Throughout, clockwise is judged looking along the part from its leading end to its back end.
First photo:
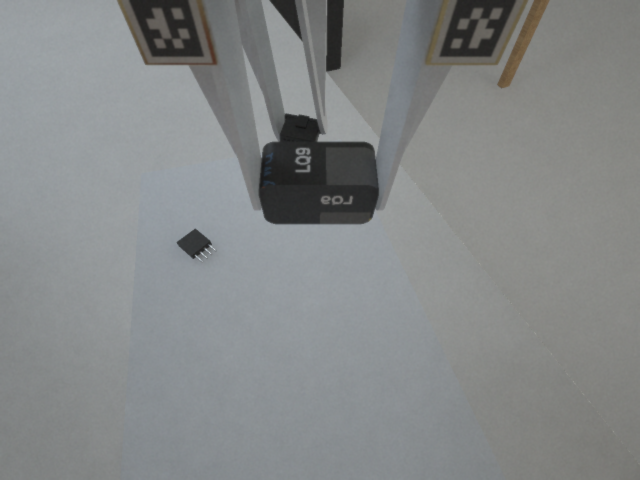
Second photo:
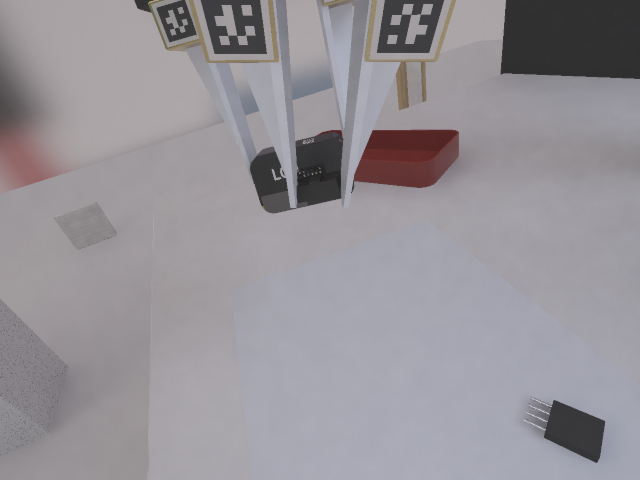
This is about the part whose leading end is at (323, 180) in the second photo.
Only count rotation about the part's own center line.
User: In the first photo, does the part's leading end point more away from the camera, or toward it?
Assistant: toward
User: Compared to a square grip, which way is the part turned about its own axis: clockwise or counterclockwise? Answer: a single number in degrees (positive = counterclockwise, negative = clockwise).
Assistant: -16
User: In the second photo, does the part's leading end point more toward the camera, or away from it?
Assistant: away
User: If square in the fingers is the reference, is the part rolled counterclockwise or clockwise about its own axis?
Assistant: clockwise
